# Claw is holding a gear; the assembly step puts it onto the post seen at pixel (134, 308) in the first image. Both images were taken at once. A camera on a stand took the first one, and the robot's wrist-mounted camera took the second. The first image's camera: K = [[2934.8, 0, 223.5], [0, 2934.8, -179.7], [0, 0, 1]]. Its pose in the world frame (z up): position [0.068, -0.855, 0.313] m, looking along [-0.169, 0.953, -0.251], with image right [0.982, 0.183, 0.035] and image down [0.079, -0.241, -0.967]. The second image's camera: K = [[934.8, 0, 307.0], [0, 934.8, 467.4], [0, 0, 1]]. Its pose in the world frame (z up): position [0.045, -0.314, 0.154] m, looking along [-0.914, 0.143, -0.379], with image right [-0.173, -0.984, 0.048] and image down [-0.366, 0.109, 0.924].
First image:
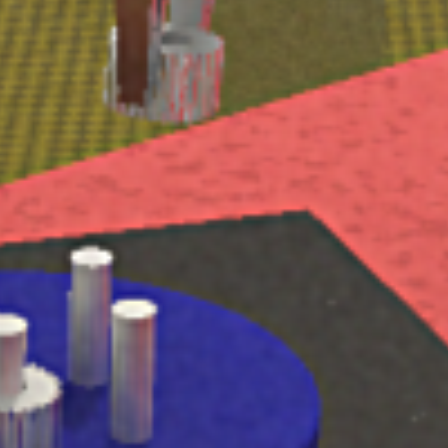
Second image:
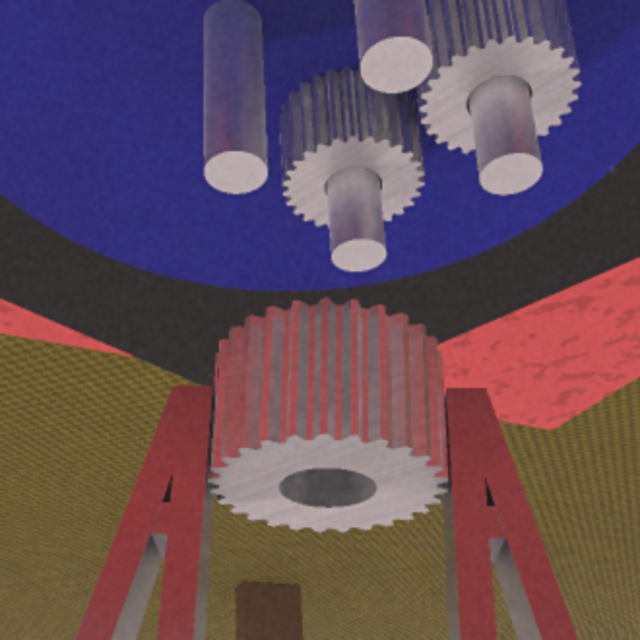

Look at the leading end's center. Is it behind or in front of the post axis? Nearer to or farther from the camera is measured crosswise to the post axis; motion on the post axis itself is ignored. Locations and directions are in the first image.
Behind

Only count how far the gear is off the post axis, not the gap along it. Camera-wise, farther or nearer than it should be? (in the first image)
Farther

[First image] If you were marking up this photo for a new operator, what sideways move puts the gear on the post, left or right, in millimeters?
Left, 4.1 mm

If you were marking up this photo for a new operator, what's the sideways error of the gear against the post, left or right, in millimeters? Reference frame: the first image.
Right, 4.1 mm

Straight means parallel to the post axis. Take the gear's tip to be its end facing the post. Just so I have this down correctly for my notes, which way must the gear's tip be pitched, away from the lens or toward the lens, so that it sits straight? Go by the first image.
Away

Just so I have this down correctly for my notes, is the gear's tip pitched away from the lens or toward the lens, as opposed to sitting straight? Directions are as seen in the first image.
Toward

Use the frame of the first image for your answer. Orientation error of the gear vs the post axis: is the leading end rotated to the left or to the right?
Left
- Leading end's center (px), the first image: (160, 105)
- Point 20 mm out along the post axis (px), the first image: (136, 217)
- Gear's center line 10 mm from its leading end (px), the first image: (165, 57)
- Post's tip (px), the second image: (396, 65)
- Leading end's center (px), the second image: (329, 364)
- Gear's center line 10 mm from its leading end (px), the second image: (328, 450)
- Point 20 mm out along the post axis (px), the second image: (411, 200)
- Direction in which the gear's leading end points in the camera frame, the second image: [0.02, -0.91, 0.42]
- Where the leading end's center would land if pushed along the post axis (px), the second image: (310, 66)
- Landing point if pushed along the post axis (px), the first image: (154, 290)
